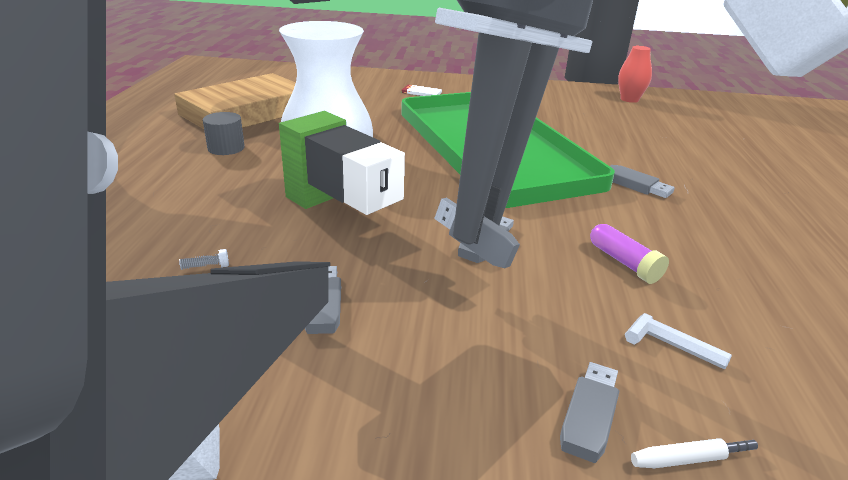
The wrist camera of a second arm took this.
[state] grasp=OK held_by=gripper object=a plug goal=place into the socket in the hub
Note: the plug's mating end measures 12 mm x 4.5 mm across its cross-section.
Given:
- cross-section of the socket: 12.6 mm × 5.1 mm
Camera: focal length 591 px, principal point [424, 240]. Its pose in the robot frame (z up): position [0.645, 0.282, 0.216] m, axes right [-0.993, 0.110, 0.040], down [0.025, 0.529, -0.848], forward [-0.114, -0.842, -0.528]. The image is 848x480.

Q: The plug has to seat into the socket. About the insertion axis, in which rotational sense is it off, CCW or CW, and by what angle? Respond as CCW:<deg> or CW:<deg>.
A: CW:14

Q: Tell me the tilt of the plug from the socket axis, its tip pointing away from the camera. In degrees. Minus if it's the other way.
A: -5

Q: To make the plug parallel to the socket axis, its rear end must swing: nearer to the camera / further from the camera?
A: Nearer

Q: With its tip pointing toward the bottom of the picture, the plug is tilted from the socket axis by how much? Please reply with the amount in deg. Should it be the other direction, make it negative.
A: -7

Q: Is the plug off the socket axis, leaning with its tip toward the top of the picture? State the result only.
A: Yes

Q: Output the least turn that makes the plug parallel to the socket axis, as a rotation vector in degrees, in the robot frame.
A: [7, 5, -1]

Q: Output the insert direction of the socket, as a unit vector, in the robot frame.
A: [0.63, -0.77, 0.00]

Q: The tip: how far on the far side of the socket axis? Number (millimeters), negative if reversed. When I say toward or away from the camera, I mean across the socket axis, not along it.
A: +0.2

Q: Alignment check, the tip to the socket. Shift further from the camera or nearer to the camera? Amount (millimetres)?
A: 0.2 mm nearer

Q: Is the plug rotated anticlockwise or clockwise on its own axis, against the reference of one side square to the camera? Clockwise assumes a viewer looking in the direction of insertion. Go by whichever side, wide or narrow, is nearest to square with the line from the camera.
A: Anticlockwise

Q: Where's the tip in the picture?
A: [440, 208]

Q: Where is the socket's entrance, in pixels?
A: [384, 180]

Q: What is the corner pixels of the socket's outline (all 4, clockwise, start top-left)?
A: [380, 171], [387, 168], [387, 189], [380, 191]

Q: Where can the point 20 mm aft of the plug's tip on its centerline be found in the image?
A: [469, 227]

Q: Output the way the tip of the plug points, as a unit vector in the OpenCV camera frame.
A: [-0.71, -0.51, 0.49]

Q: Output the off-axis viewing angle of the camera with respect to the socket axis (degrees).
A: 49

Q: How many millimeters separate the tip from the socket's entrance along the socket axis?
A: 42.4 mm

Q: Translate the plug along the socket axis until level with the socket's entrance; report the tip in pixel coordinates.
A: [384, 180]
